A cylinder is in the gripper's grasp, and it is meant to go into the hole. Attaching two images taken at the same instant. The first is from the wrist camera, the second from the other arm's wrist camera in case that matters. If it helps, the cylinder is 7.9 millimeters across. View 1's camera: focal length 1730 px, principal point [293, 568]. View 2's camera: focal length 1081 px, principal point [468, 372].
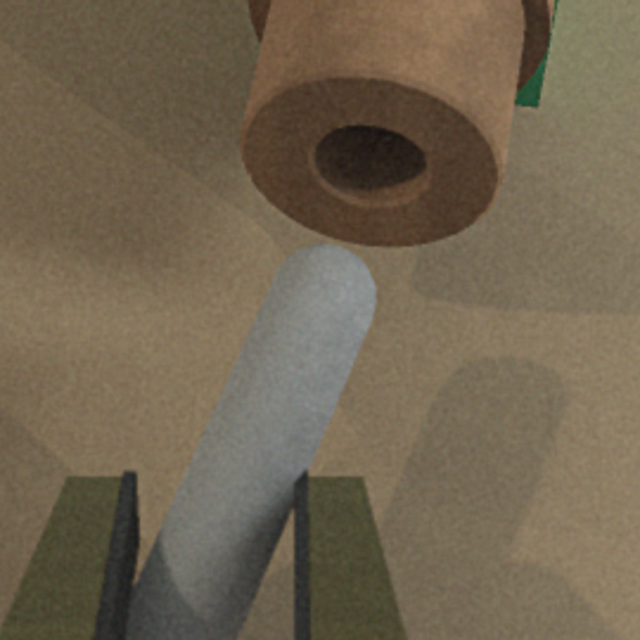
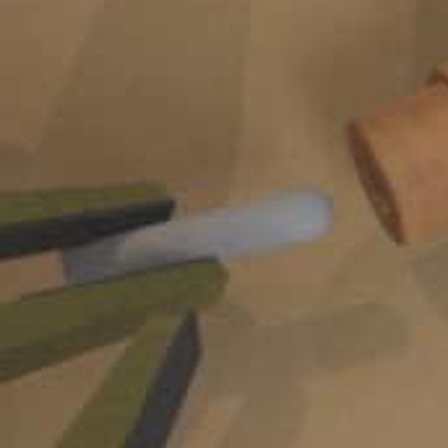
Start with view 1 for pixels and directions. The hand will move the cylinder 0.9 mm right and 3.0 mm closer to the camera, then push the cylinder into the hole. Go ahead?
Not yet. Tilt the cylinder's back end 11 degrees right and 3 degrees closer to the camera, pivoting on its leading end. Then make that move, and slide it straight in.
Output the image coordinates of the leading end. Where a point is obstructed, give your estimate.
[340, 257]
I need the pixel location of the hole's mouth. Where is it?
[369, 167]
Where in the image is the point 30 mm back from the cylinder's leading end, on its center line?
[191, 599]
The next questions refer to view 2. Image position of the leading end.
[333, 206]
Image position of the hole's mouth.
[374, 184]
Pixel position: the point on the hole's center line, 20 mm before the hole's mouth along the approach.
[249, 238]
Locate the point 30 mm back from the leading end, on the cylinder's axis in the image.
[136, 258]
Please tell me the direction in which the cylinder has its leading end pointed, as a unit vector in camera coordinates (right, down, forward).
[0.96, -0.27, 0.10]
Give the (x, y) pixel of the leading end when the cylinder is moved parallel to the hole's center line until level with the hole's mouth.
[372, 190]
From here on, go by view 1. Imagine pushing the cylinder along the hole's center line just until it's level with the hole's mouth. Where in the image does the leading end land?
[353, 190]
